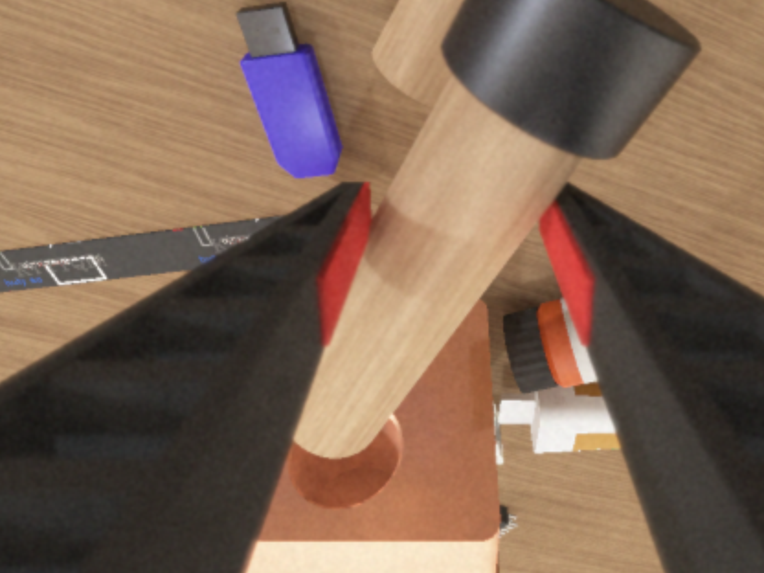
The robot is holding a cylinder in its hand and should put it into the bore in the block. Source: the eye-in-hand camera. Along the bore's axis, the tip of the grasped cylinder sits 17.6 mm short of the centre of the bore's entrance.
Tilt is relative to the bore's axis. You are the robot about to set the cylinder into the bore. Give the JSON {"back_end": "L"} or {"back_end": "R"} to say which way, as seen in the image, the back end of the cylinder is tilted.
{"back_end": "R"}
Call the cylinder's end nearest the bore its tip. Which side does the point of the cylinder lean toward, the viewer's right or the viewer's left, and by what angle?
The viewer's left, 26°
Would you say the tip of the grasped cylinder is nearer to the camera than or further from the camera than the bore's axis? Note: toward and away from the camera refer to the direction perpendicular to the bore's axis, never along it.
Further
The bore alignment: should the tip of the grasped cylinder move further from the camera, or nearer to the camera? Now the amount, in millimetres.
1.9 mm nearer
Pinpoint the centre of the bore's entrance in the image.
x=346, y=448
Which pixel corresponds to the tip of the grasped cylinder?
x=331, y=404
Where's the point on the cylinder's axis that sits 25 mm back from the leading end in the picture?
x=370, y=342
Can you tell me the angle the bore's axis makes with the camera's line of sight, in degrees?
31
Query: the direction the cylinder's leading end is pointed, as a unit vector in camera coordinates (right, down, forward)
[-0.46, 0.75, 0.47]
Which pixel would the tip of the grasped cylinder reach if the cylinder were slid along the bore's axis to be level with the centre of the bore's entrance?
x=339, y=444
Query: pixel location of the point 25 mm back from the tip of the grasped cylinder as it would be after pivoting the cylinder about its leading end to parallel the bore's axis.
x=317, y=336
